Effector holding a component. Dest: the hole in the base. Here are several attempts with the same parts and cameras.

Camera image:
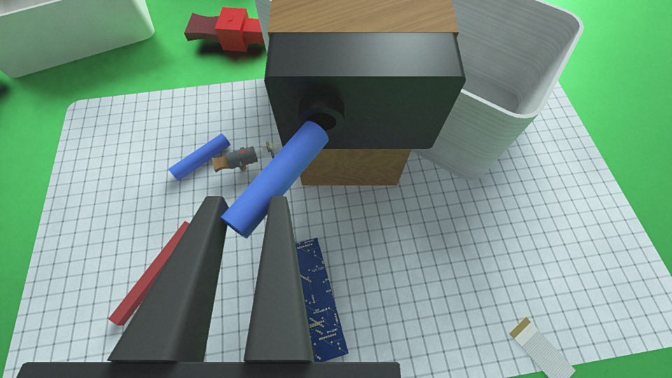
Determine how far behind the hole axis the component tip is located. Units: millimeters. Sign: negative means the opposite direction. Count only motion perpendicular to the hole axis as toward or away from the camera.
2

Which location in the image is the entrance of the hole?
[321, 122]

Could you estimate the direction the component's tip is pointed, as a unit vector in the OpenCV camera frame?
[0.57, -0.75, 0.34]

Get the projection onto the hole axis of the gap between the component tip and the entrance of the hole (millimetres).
4 mm

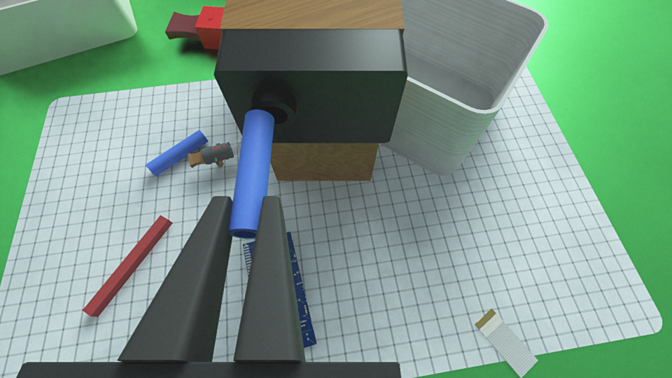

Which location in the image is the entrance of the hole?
[273, 115]

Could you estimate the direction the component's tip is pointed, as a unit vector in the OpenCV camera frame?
[0.00, -0.91, 0.42]

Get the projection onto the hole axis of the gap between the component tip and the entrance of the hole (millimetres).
2 mm

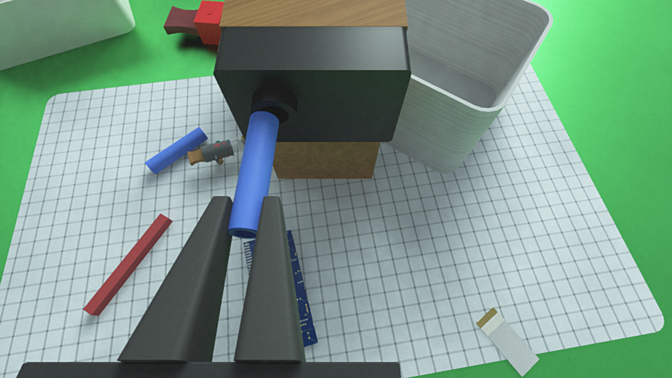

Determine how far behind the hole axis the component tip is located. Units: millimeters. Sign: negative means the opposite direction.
3

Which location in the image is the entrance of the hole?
[273, 115]

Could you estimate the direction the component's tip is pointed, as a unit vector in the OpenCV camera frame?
[0.04, -0.89, 0.45]

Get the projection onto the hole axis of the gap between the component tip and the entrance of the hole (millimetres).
1 mm

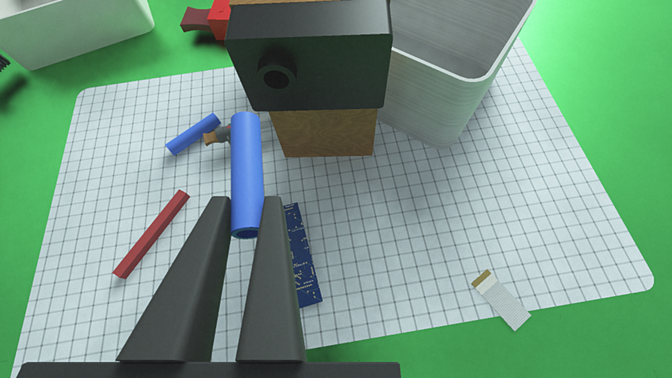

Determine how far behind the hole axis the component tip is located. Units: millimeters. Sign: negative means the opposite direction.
-5

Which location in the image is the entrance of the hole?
[276, 80]

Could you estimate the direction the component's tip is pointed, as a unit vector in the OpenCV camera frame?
[-0.14, -0.89, 0.44]

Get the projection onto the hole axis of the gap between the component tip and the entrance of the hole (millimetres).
29 mm

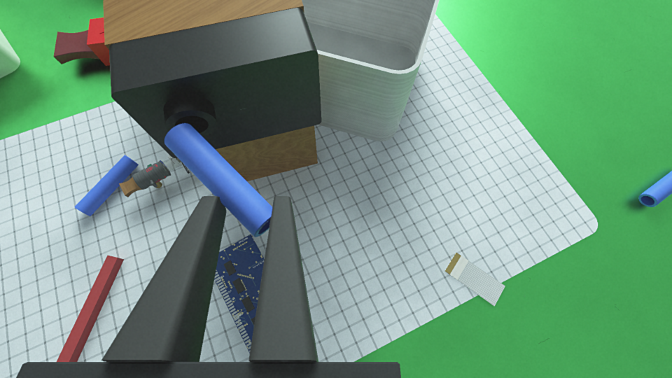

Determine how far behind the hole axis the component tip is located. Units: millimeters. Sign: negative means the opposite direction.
0

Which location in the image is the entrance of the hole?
[192, 125]

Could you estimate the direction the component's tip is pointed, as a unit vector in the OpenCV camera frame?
[-0.72, -0.68, 0.15]

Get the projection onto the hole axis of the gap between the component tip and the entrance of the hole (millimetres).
4 mm

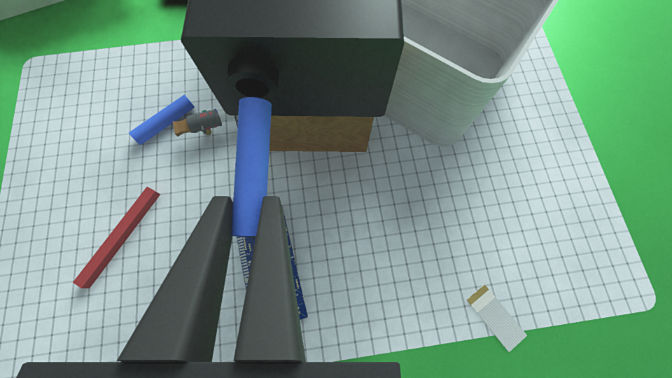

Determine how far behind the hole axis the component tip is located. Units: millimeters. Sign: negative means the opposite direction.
2

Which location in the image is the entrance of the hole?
[252, 88]

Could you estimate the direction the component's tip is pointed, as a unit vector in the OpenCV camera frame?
[0.03, -0.99, 0.10]

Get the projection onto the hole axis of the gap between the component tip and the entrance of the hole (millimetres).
5 mm

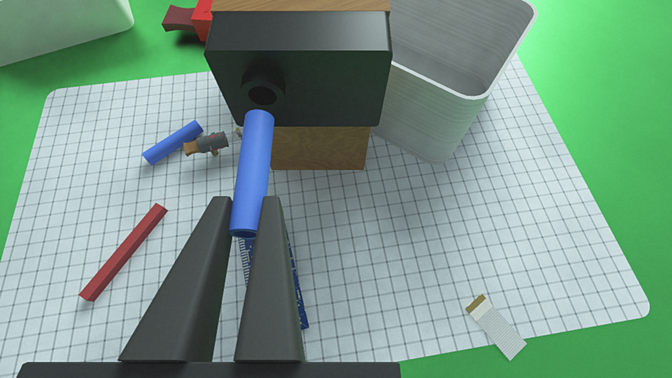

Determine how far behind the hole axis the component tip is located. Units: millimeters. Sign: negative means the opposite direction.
0

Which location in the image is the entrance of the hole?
[262, 96]

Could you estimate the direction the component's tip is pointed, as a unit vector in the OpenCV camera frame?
[0.00, -0.91, 0.42]

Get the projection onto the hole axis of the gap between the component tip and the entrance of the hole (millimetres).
12 mm

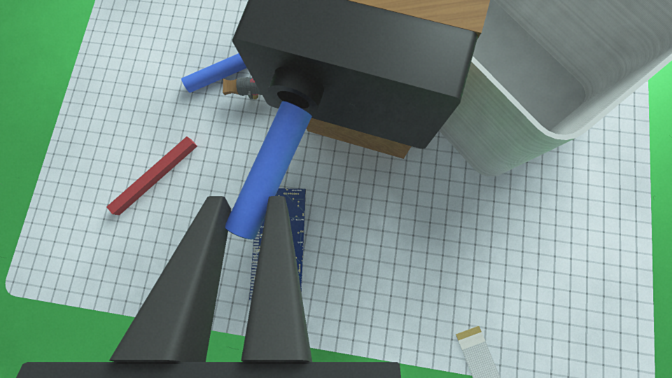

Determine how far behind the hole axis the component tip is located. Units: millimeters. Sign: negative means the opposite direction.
1

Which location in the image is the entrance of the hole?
[293, 100]

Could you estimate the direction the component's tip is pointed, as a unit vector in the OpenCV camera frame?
[0.42, -0.91, -0.01]

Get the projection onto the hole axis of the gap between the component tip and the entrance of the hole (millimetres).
2 mm
